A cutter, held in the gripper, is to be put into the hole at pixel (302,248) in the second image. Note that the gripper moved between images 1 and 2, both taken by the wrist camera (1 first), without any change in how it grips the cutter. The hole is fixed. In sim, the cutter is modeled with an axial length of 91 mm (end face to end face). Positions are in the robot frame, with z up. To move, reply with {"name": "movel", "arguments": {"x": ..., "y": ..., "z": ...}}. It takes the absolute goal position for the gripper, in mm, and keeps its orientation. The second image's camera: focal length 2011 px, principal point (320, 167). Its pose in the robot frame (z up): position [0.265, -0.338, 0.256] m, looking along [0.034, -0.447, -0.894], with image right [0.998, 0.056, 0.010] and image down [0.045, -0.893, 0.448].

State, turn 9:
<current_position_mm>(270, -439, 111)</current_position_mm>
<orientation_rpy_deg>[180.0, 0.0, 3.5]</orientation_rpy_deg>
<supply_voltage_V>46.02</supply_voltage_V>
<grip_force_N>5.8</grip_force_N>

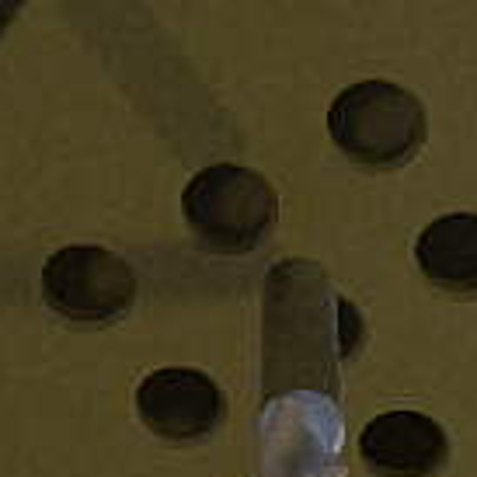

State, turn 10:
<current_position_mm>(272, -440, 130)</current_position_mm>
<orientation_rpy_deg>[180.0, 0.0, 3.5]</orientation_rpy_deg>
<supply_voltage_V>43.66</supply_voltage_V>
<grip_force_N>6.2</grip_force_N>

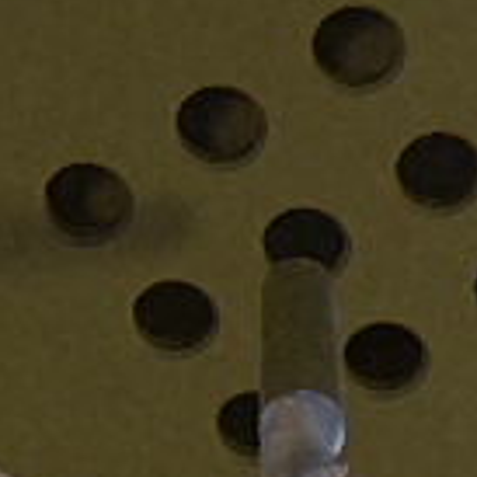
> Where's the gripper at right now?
(272, -440, 130)

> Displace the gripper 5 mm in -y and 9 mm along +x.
{"name": "movel", "arguments": {"x": 281, "y": -445, "z": 130}}
